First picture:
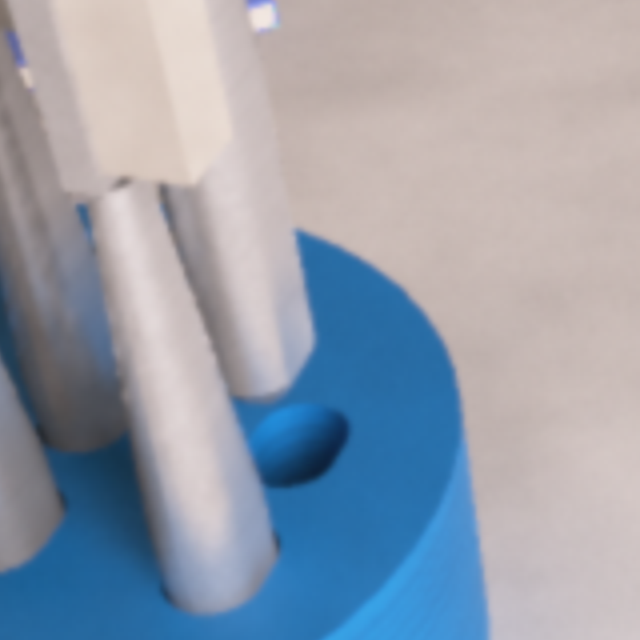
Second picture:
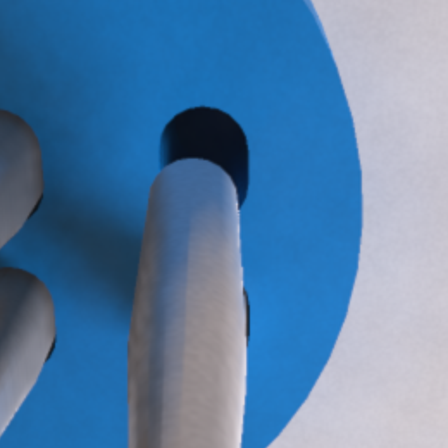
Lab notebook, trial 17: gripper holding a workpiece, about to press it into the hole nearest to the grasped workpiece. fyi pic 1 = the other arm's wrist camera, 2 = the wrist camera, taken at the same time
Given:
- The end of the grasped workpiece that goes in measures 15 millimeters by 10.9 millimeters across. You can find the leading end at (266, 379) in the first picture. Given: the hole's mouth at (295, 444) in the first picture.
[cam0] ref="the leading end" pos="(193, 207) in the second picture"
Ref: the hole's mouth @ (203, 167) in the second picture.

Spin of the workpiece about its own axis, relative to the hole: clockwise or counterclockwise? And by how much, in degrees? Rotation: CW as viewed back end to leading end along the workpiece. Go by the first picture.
1° clockwise
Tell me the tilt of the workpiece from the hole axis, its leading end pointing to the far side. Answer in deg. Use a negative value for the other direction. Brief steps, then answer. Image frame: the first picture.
Leading end at (266, 379)
20 mm back along its center line: (237, 247)
If it were straight, that would be at (235, 241)
The difference has a component of 6.3 px to the near side
At about 5.03 px/mm, that's 6.3 / 5.03 = 1.3 mm
Its back end leans asin(1.3 / 20) = 4° that way, so its leading end points to the far side
=> 4
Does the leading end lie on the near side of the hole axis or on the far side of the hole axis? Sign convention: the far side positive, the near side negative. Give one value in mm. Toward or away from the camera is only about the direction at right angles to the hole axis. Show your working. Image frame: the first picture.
The first picture: leading end at (266, 379), hole at (295, 444)
The second picture: leading end at (193, 207), hole at (203, 167)
Let g be the gap along the axis, d the offset away from the first picture's camera, and s the offset to the right in the first picture
s ≈ -1.7 mm
In the first picture it looks 8.4 mm out along the axis: 0.77 g + 0.64 d = 8.4
In the second picture it looks 5.1 mm out along the axis: 0.25 g - 0.72 d - 0.64 s = 5.1
Solving: g = 12.1 mm, d = -1.4 mm
=> -1.4
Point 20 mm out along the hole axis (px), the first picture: (267, 317)
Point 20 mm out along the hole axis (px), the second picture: (196, 209)
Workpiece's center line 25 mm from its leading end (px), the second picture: (190, 285)
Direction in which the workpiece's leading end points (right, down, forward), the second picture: [-0.01, -0.47, 0.88]
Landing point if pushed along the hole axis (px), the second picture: (197, 182)
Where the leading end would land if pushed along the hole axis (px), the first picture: (283, 454)
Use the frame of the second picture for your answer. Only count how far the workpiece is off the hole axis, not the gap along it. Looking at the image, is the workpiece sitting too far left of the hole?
Yes
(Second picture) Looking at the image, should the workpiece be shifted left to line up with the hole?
No
